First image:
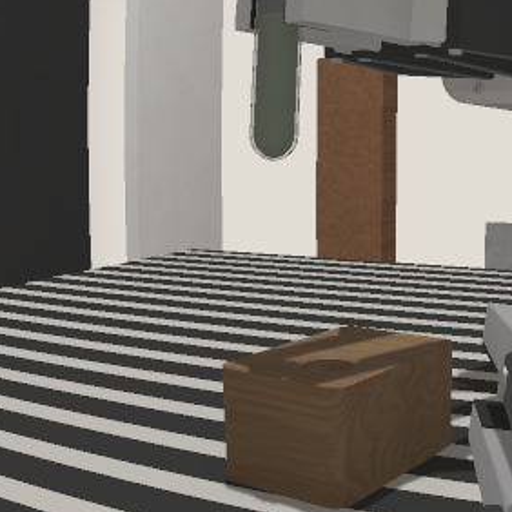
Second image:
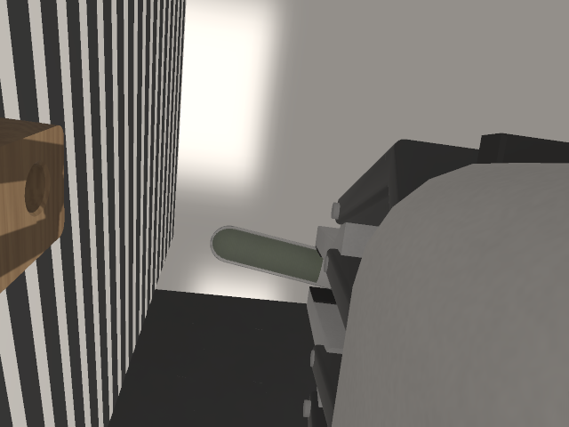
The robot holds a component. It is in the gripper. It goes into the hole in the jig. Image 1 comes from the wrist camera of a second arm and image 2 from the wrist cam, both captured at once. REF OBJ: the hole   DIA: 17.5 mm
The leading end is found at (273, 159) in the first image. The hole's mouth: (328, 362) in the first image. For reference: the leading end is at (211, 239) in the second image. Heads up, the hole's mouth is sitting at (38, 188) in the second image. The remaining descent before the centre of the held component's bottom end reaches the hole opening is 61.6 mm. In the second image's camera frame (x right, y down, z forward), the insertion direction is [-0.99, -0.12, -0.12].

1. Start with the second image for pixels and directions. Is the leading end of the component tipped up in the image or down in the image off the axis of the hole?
Up
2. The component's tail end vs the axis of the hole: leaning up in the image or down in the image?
Down
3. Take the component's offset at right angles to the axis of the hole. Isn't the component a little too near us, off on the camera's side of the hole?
No
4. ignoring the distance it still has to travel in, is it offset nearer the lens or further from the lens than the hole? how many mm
further from the lens, 12.2 mm
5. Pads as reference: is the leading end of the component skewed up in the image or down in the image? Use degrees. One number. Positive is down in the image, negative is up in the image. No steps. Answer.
-6.6
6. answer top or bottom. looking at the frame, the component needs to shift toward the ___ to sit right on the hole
top
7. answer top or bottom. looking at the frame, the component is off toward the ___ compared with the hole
bottom
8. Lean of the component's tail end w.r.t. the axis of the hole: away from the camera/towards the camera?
Towards
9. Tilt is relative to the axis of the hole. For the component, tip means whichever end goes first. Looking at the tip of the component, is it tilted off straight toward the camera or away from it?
Away
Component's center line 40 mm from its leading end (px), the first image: (278, 31)
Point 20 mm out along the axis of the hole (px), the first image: (327, 298)
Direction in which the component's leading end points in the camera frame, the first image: [-0.01, 1.00, -0.04]
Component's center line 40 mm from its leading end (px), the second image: (309, 264)
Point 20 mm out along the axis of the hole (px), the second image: (96, 195)
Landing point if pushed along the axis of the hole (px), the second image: (47, 221)
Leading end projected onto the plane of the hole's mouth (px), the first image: (275, 360)
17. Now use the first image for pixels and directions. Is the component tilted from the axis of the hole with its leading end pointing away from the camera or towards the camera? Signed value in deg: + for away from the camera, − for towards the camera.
-10.1
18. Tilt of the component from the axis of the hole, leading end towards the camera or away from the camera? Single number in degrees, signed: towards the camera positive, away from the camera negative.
10.1
